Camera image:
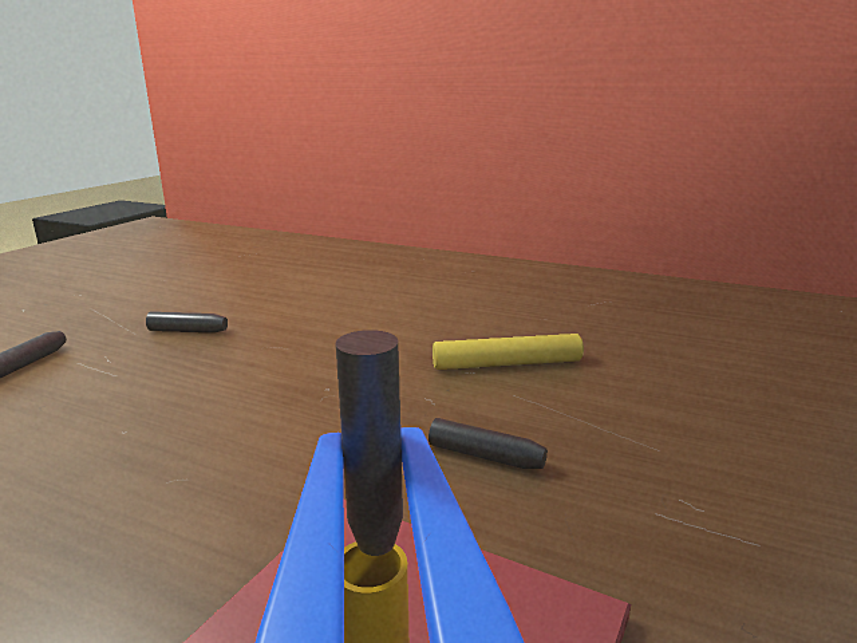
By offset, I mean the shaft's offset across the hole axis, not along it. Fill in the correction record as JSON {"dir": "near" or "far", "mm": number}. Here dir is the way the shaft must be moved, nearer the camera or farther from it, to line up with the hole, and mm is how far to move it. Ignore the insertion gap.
{"dir": "far", "mm": 0.8}
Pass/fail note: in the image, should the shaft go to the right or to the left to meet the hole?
To the left
